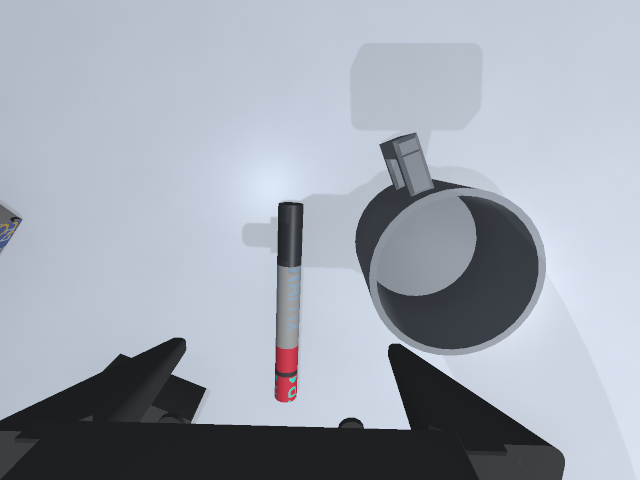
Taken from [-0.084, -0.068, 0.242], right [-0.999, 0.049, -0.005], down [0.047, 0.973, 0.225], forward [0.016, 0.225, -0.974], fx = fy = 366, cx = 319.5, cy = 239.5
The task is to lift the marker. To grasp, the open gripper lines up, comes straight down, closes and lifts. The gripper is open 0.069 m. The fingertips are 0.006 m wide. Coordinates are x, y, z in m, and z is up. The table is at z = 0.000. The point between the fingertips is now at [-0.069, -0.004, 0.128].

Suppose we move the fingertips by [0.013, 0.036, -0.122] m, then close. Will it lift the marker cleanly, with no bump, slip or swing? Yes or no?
Yes
